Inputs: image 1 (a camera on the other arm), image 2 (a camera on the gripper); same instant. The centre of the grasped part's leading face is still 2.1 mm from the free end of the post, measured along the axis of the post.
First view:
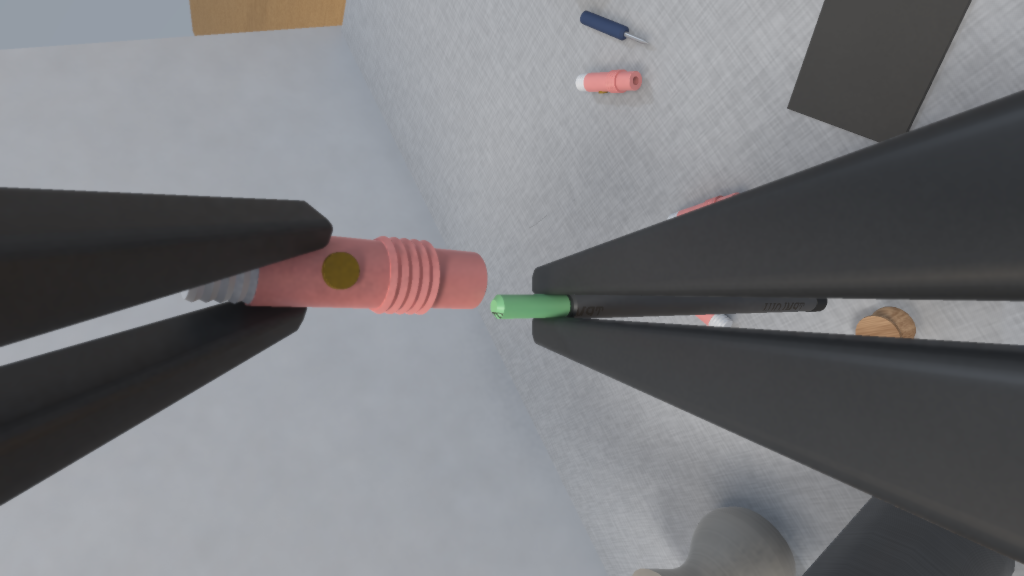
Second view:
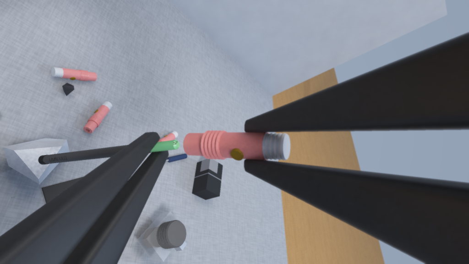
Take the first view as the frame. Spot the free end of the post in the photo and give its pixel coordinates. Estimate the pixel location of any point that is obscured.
[493, 306]
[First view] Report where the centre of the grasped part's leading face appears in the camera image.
[471, 280]
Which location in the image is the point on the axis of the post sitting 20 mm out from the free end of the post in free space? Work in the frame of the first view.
[410, 308]
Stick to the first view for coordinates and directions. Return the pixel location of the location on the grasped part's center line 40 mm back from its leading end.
[301, 269]
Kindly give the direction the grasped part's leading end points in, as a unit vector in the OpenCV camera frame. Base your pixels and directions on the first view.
[0.79, 0.04, 0.61]
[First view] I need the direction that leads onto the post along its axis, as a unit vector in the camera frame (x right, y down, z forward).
[0.87, 0.00, 0.50]
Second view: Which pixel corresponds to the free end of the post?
[177, 144]
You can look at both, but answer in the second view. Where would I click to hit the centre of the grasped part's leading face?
[189, 144]
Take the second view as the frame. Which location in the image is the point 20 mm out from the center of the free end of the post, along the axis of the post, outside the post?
[208, 140]
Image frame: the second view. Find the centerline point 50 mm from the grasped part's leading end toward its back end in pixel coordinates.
[267, 146]
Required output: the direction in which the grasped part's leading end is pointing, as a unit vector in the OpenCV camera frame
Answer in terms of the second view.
[-0.89, 0.00, 0.46]
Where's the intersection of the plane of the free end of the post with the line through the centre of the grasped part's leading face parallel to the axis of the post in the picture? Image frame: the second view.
[187, 144]
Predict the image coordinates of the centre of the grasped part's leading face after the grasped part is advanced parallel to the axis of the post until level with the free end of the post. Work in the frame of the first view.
[479, 280]
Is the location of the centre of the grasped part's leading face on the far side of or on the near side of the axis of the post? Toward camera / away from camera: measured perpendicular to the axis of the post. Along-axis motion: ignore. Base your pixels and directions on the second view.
far side
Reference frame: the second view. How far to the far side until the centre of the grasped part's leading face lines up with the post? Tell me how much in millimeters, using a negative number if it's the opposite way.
-9.3
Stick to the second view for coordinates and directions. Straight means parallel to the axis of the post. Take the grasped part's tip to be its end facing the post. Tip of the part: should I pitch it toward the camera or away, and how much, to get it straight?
Toward, 4.5°
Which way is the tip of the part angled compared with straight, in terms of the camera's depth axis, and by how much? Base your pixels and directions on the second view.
Away from the camera, 4.5°
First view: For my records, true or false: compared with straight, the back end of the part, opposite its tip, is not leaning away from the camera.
True
